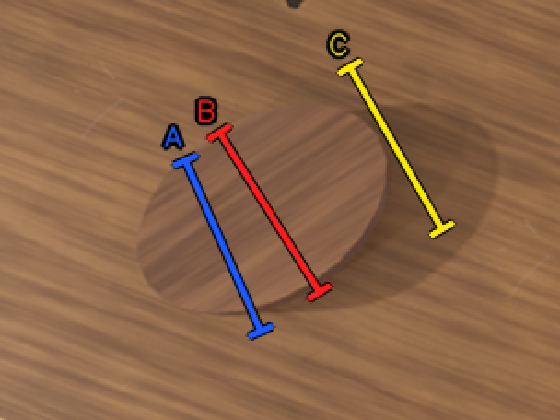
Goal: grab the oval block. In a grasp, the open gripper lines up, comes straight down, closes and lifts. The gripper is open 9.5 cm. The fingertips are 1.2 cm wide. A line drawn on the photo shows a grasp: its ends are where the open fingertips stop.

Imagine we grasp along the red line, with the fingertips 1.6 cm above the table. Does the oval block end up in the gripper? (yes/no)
yes
